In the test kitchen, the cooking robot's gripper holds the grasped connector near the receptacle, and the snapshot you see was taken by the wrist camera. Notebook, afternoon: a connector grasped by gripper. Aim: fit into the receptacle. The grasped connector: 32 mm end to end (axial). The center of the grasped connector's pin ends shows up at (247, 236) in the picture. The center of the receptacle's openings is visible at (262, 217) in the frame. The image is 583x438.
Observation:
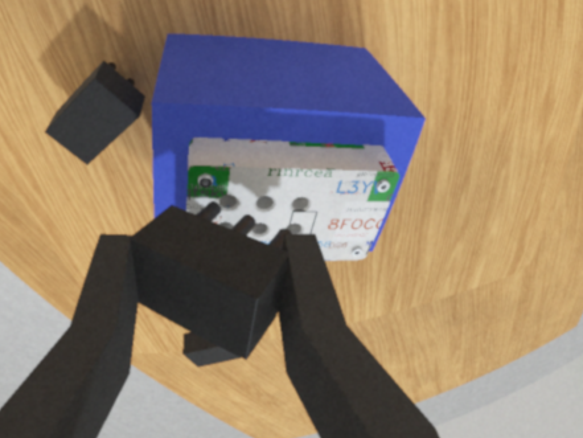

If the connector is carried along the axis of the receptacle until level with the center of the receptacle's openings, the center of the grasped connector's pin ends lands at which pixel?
(244, 211)
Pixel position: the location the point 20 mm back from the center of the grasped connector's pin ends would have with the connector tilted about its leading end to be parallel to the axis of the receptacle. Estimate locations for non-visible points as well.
(252, 288)
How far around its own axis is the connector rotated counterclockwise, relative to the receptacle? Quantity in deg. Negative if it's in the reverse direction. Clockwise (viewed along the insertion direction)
3
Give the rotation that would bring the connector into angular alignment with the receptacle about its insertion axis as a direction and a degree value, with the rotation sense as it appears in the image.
clockwise 3 deg
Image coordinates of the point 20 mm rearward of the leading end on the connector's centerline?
(213, 274)
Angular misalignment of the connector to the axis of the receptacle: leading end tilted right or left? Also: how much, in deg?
31° right
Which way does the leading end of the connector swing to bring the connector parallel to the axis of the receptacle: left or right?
Left
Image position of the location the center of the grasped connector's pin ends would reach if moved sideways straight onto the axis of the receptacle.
(266, 242)
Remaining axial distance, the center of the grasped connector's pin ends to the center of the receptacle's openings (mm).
11.2 mm
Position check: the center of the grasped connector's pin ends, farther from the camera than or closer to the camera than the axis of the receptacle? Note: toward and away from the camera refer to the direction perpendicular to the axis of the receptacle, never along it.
Closer
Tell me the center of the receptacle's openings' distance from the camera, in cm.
14.2 cm
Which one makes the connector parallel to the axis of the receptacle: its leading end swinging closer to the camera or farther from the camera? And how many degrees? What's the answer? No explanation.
14° closer
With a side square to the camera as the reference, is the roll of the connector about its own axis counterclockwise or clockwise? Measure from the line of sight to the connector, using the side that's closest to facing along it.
Counterclockwise
